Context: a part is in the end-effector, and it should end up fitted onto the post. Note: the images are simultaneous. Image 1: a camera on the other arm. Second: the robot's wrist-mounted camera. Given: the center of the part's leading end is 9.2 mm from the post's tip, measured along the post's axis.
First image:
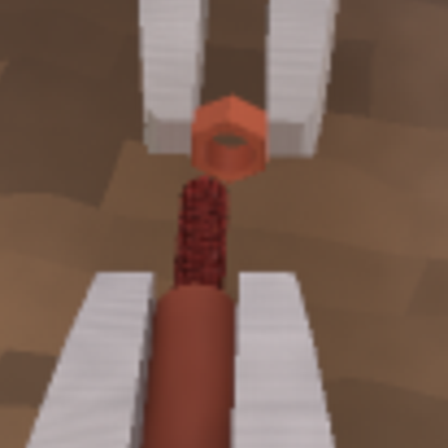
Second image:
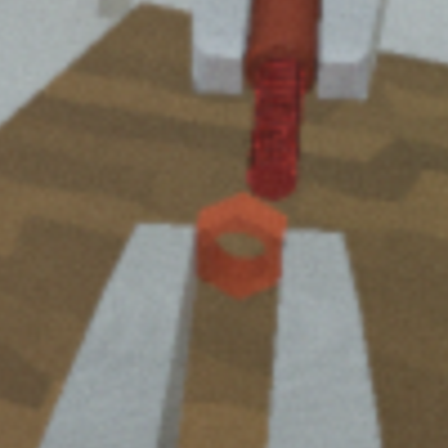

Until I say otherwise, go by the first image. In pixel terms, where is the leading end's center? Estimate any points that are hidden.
(228, 153)
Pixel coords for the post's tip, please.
(204, 194)
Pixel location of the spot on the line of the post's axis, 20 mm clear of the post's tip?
(210, 106)
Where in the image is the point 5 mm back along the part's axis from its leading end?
(231, 128)
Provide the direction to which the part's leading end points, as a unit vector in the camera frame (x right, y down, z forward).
[-0.06, 0.51, -0.86]
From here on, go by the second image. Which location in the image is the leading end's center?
(244, 233)
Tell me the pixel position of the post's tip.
(272, 182)
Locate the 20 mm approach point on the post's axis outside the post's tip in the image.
(262, 297)
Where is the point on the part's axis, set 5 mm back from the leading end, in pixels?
(238, 257)
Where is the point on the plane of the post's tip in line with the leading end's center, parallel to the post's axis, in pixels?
(249, 182)
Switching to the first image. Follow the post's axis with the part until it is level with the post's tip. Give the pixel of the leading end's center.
(226, 196)
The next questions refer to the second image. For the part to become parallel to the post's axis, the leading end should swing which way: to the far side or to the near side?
near side
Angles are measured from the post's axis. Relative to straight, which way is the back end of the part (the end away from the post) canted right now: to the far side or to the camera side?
Camera side
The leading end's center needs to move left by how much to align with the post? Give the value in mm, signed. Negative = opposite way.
-3
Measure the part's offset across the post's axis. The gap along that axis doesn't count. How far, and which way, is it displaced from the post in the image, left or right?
3 mm left
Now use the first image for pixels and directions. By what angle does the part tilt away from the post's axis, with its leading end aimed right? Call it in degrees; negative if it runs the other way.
-3
